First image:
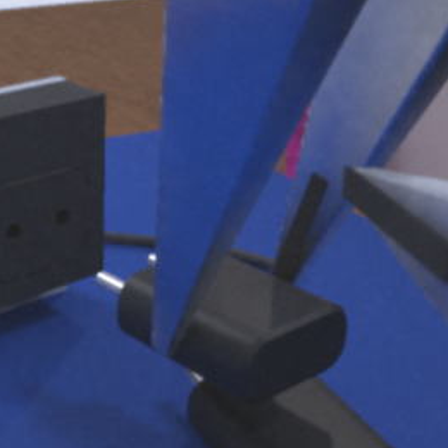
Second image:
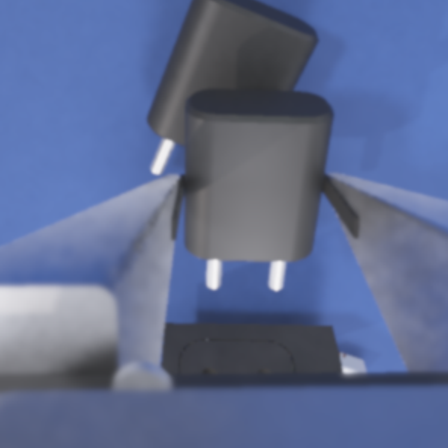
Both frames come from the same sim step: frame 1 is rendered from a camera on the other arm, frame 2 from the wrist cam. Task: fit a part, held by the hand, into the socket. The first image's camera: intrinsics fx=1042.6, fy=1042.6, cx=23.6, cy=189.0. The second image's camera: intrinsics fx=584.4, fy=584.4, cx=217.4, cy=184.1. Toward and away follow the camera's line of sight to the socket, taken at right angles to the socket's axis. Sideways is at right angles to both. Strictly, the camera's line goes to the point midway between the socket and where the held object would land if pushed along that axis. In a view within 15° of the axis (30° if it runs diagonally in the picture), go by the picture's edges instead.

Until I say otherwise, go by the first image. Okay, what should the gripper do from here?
It's lined up and straight, so push it straight in.
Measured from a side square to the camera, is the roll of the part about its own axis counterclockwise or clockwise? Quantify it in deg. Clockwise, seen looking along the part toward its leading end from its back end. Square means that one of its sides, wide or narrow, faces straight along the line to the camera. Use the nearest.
35 degrees counterclockwise
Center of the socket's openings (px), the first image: (38, 224)
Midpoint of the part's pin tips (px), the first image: (126, 269)
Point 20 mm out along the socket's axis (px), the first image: (79, 245)
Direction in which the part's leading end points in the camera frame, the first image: [-0.59, -0.28, 0.76]
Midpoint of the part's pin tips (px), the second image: (244, 285)
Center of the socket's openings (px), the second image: (237, 374)
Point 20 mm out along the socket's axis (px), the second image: (240, 333)
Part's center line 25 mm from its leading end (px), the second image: (250, 218)
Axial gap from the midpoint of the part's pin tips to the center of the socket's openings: 40.6 mm
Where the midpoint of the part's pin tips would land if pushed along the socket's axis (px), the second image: (237, 374)
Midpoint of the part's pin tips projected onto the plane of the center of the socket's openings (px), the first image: (38, 224)
